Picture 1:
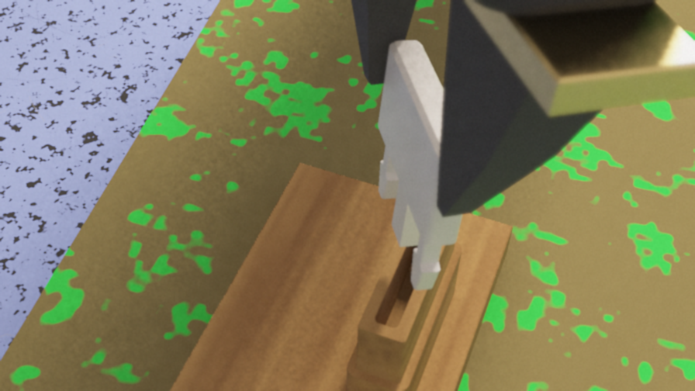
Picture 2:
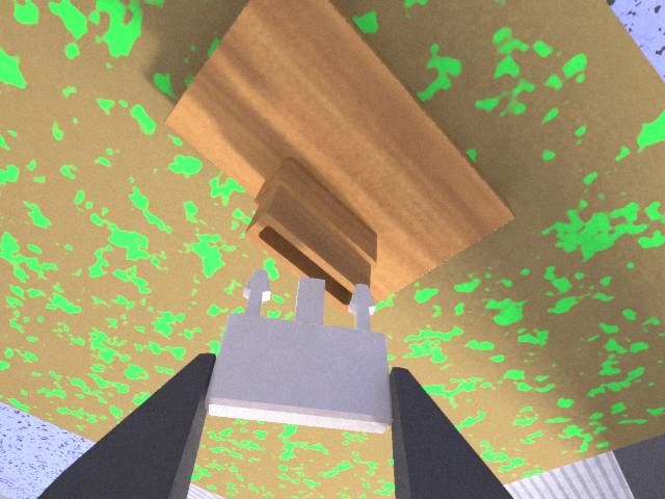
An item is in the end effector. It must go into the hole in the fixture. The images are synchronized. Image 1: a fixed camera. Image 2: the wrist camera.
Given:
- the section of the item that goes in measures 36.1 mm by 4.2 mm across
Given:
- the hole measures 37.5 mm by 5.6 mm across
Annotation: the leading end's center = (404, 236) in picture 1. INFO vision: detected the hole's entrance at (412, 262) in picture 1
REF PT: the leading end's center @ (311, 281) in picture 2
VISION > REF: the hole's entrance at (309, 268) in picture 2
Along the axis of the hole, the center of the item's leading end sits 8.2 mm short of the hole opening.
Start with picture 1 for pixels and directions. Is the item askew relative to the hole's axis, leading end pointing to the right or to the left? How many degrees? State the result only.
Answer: left, 3 deg

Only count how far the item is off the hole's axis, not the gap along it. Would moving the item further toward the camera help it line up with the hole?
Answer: Yes

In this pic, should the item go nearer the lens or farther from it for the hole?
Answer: Nearer

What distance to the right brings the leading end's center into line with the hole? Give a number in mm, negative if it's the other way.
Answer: 2.5

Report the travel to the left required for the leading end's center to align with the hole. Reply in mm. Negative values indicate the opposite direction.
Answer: -2.5

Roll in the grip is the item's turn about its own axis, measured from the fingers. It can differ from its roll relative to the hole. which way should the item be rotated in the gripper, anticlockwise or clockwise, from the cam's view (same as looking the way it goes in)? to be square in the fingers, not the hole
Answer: anticlockwise

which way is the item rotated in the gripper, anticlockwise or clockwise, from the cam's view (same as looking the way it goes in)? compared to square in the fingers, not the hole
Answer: clockwise

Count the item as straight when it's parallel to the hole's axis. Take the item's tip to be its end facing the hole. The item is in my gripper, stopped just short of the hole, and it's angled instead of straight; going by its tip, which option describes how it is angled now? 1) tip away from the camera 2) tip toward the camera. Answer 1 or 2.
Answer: 2

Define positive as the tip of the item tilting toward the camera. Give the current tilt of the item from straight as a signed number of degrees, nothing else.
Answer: 7

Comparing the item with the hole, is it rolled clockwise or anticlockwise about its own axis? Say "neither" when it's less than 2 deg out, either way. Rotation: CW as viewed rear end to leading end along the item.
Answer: anticlockwise
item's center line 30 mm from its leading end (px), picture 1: (423, 132)
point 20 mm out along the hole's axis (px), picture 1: (419, 205)
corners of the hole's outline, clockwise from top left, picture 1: (426, 201), (447, 208), (397, 329), (373, 321)
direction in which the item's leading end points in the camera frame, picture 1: [-0.10, 0.73, 0.67]
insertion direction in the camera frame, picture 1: [-0.03, 0.65, 0.76]
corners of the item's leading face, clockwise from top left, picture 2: (255, 268), (368, 285), (365, 294), (254, 278)
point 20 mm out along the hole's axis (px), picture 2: (298, 315)
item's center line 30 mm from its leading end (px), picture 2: (303, 378)
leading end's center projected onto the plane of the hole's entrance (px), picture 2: (315, 264)
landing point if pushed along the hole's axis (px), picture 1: (401, 258)

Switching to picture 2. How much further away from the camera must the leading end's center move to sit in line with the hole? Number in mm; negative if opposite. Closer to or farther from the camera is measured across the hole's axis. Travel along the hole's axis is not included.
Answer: 2.1

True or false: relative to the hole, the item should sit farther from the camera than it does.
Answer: True
